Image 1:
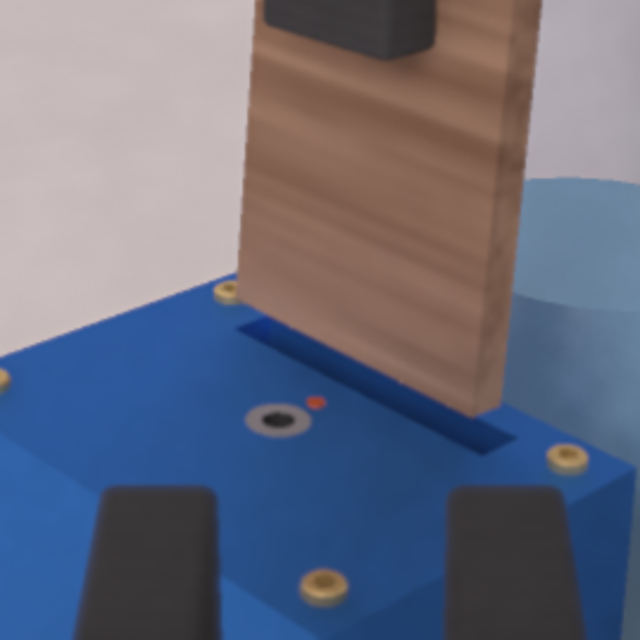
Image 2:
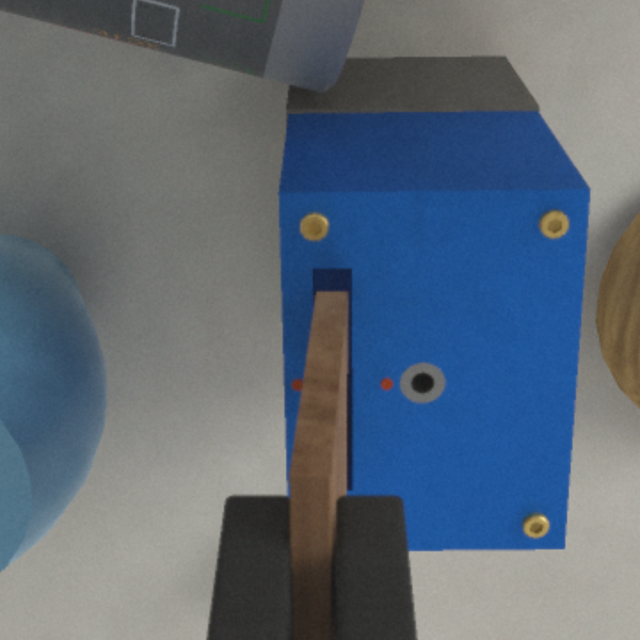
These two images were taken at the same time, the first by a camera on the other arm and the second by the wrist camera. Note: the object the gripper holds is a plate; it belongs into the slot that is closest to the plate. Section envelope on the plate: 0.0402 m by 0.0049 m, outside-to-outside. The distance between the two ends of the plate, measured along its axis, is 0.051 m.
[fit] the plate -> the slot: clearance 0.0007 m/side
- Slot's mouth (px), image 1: (369, 380)
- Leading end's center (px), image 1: (361, 350)
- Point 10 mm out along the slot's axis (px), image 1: (372, 304)
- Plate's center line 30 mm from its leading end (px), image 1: (381, 111)
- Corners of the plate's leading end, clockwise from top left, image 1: (235, 299), (264, 290), (500, 407), (471, 418)
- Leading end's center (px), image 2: (332, 403)
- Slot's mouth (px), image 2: (333, 384)
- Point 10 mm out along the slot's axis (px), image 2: (333, 414)
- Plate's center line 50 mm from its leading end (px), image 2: (311, 608)
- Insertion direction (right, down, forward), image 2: [0.00, -0.34, 0.94]
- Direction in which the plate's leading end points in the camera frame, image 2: [0.05, -0.35, 0.94]
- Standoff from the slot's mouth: 3.2 mm
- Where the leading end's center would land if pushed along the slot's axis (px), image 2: (331, 393)
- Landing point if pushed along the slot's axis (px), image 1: (359, 374)

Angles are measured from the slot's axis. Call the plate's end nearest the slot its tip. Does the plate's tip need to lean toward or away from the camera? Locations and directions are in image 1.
It needs to lean away from the camera.

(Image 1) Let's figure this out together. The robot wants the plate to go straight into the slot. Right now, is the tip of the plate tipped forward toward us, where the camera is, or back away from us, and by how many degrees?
Forward toward us, 2 degrees.

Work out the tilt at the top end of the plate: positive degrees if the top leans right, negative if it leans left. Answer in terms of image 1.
+2°

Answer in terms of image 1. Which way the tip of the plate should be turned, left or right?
It should be turned to the right.

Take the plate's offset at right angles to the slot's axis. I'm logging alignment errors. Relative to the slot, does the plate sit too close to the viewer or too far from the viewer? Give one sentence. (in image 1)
It sits too far from the viewer.

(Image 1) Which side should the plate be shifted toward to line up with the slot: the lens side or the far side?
the lens side

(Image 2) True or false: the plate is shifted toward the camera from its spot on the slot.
False

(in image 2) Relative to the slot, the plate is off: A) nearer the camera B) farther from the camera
B
